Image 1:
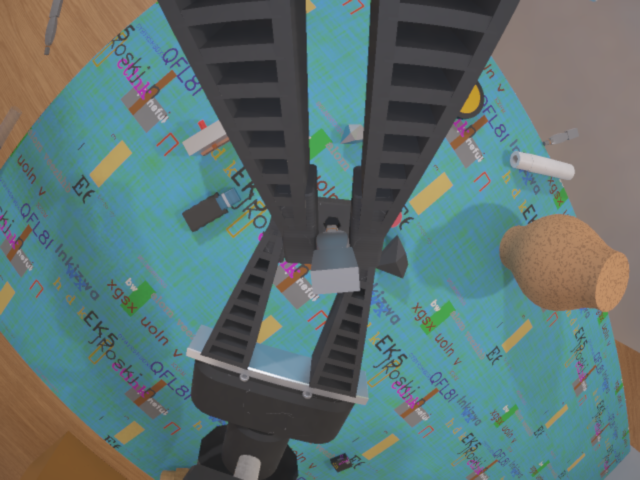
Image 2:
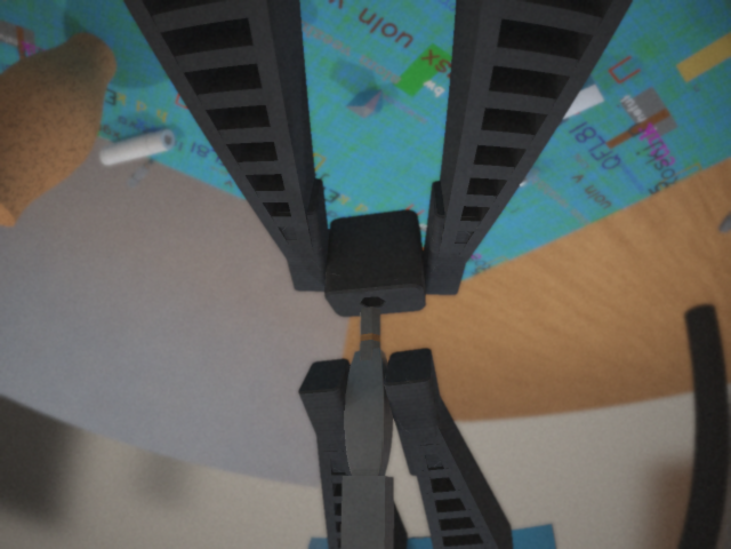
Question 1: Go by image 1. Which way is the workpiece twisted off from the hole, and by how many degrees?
Counterclockwise, 11°
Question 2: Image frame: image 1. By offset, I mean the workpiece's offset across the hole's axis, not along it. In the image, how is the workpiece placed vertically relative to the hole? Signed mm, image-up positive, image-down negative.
-2 mm
